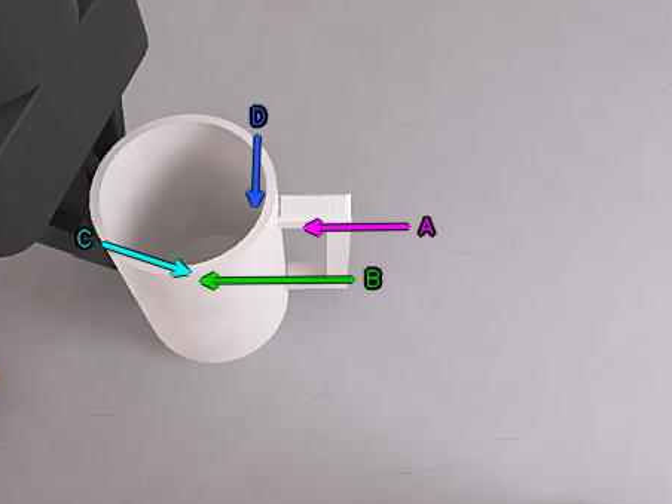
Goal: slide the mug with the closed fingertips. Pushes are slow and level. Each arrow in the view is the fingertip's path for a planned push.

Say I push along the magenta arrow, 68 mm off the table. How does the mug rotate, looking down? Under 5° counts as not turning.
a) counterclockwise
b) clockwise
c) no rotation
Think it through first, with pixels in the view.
The push goes from (407, 226) to (307, 227).
In the view, it goes mostly left.
The center of mass is at (219, 255). Projected to the push's height, it's at (211, 227).
The push's line passes through the center of mass.
Pushing left, through the center of mass, slides it with almost no turn.
Answer: c
